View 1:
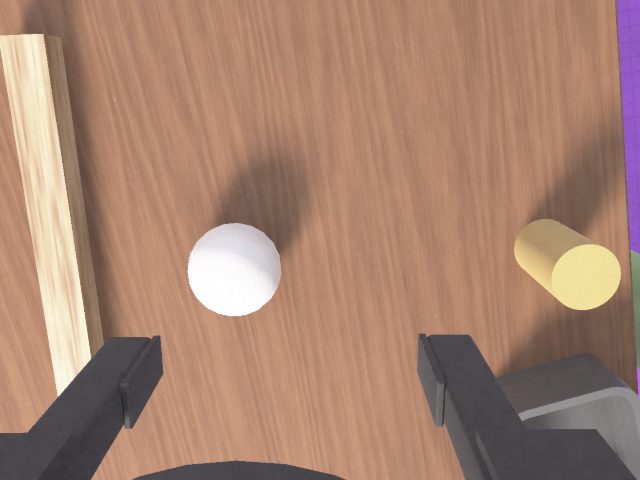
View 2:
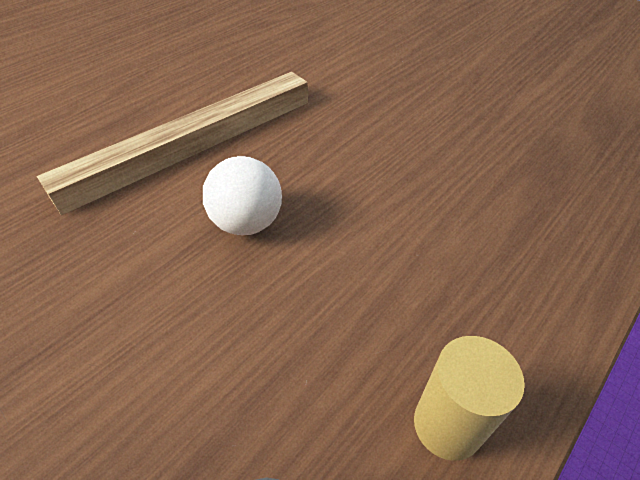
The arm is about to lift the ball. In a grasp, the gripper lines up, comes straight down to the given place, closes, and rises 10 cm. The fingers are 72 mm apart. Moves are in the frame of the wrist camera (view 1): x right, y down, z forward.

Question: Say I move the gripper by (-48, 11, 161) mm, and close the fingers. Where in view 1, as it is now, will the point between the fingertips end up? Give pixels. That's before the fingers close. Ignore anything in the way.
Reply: (217, 316)

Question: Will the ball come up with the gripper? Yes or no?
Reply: No
